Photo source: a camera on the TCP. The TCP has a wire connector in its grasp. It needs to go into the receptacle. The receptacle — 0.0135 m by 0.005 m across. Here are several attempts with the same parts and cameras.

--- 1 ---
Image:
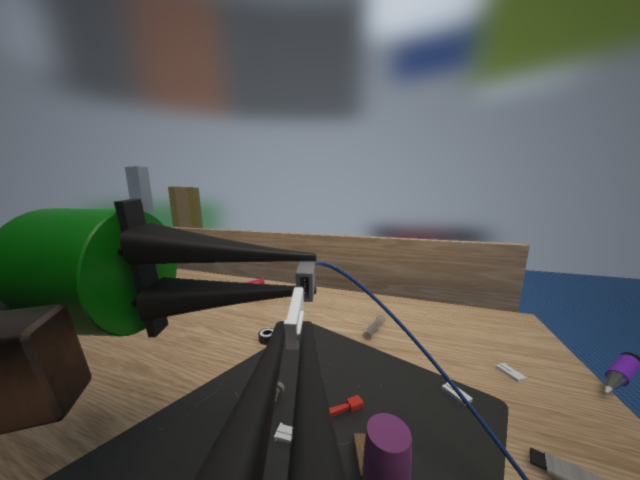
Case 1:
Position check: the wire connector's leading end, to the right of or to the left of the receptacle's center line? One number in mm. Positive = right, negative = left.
-1.6

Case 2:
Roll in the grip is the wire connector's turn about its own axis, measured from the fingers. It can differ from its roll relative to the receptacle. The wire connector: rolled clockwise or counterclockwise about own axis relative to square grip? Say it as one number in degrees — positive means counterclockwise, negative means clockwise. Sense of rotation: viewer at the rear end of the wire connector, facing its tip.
0.5

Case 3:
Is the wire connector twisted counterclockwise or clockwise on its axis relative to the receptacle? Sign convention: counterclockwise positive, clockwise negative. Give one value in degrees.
-0.1
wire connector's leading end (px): (299, 297)
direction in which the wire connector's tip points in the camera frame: [0.07, -0.45, 0.89]

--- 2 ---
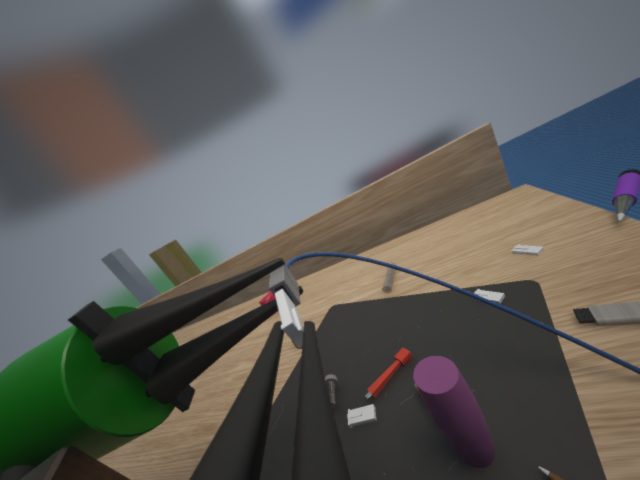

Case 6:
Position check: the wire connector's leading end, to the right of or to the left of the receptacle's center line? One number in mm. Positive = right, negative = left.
-0.1

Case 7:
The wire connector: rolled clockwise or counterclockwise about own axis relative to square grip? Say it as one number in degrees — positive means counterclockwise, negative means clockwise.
27.4

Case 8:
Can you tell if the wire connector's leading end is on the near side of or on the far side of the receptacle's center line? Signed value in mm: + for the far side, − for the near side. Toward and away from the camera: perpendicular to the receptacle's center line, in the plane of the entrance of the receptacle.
-1.8

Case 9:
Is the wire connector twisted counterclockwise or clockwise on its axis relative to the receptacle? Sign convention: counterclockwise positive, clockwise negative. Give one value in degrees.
-0.6
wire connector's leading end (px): (284, 299)
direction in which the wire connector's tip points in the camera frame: [-0.28, -0.41, 0.87]

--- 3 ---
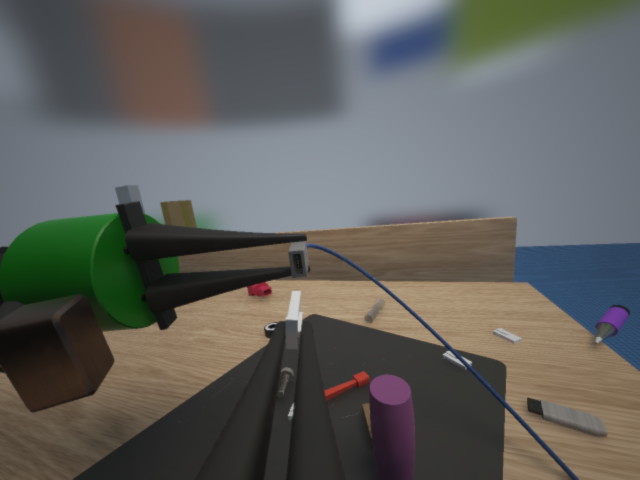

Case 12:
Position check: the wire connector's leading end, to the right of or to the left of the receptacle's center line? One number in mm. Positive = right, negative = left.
3.0

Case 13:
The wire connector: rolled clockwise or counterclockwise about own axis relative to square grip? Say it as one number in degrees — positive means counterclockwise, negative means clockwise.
-1.9

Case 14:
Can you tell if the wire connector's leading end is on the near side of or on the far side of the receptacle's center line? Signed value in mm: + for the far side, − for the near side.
9.5

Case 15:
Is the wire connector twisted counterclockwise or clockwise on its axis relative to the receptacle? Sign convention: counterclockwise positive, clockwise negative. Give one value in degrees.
-7.8
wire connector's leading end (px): (296, 302)
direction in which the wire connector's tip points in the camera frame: [0.00, -0.32, 0.95]

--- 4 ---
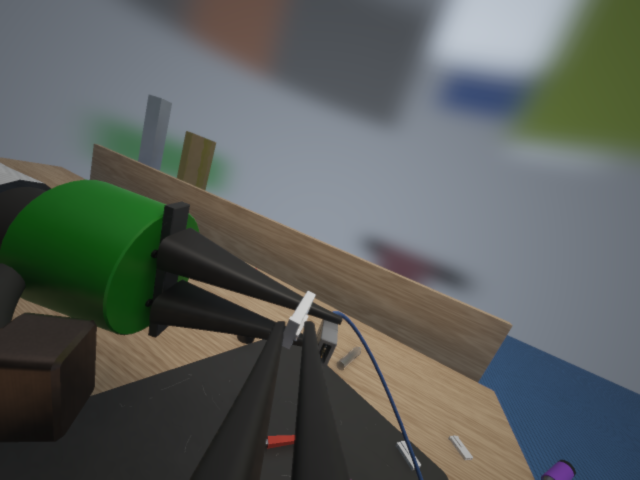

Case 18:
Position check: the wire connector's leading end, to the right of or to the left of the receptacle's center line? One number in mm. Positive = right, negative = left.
-13.4

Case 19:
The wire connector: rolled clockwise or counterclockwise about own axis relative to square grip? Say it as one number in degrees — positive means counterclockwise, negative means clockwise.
-20.9

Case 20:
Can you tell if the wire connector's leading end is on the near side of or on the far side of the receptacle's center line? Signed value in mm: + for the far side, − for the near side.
-30.3

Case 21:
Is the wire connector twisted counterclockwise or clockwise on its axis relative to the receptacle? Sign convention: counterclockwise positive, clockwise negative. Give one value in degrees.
-1.7
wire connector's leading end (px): (307, 302)
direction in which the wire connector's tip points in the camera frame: [0.26, -0.32, 0.91]

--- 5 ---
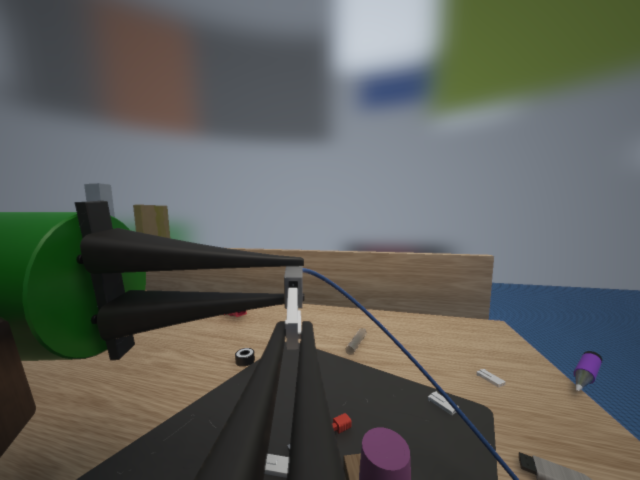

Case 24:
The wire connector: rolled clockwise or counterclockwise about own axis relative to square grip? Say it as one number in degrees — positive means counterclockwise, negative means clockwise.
-0.6

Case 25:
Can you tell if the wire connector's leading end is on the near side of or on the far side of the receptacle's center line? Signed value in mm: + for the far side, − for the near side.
1.8

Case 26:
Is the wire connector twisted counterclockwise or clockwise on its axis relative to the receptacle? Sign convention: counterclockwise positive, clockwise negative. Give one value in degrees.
0.6
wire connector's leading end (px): (293, 298)
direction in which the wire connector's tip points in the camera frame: [-0.07, -0.43, 0.90]

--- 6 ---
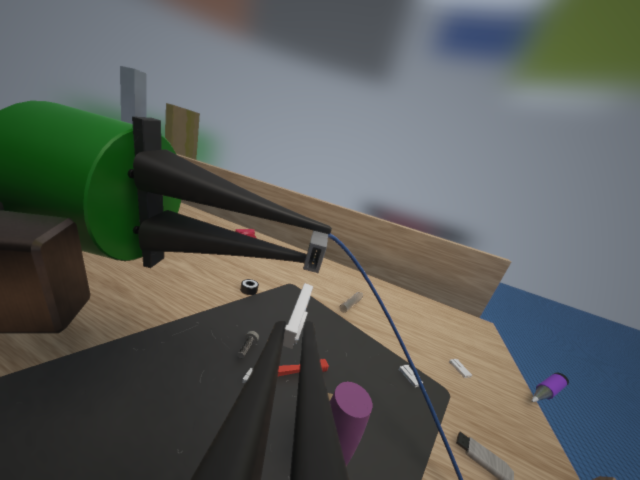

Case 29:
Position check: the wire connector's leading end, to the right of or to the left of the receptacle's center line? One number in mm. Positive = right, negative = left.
-0.4

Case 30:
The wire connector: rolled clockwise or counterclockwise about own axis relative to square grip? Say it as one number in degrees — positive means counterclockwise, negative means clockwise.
-11.4

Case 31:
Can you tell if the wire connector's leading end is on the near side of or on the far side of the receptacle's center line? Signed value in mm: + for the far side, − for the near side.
8.6

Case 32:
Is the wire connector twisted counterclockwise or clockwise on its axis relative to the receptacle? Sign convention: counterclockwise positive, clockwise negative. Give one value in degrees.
0.3
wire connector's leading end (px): (306, 292)
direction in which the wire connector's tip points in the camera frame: [0.26, -0.63, 0.74]

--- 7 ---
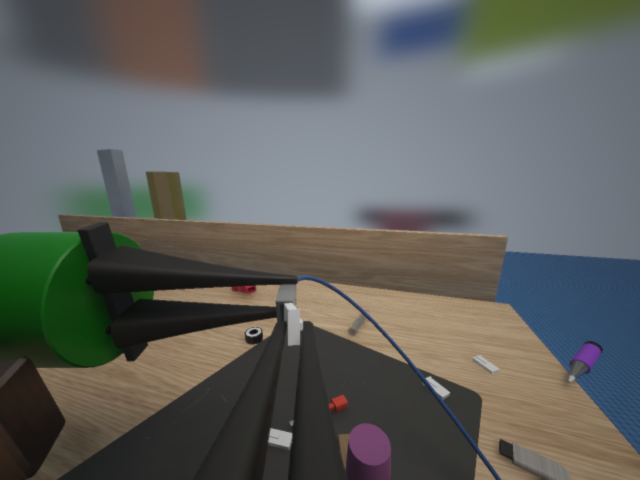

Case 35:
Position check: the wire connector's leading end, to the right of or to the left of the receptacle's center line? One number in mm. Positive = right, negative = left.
1.8

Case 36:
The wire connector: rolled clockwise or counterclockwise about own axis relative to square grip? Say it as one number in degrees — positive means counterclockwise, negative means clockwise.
-0.1

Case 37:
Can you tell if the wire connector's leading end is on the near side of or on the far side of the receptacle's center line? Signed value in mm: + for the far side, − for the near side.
-4.9

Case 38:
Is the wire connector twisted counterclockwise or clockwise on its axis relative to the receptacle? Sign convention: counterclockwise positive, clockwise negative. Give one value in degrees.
-2.9
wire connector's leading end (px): (288, 315)
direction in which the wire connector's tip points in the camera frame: [-0.20, 0.08, 0.98]

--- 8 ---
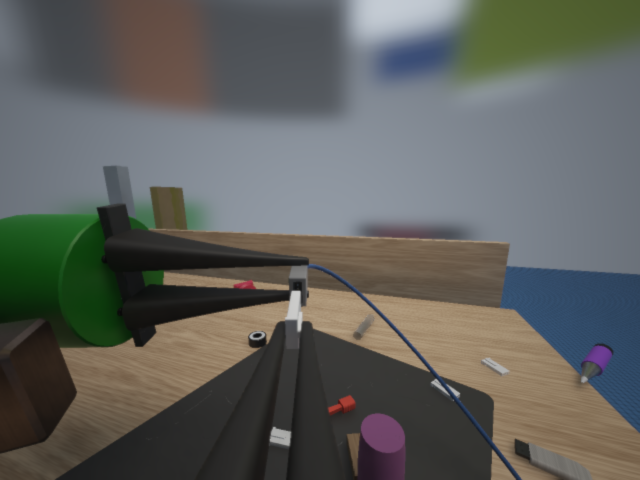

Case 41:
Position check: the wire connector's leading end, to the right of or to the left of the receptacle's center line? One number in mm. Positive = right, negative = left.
0.0

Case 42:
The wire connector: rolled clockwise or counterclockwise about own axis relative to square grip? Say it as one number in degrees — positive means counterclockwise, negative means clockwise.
0.0

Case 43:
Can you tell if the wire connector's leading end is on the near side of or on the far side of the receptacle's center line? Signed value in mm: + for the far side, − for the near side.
0.0

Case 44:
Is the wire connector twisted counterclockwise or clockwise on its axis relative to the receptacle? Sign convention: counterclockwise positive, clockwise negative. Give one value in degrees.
0.0
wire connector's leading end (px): (296, 302)
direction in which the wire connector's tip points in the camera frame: [0.00, -0.32, 0.95]
